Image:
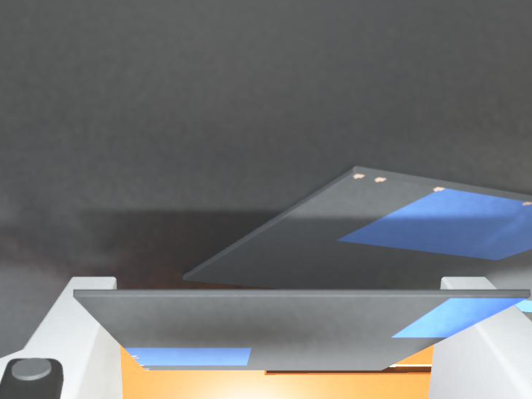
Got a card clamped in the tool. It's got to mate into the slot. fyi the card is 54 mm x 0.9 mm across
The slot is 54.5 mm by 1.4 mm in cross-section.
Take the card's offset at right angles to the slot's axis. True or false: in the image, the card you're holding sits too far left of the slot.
True
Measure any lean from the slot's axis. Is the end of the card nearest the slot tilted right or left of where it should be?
left
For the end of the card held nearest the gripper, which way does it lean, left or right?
right
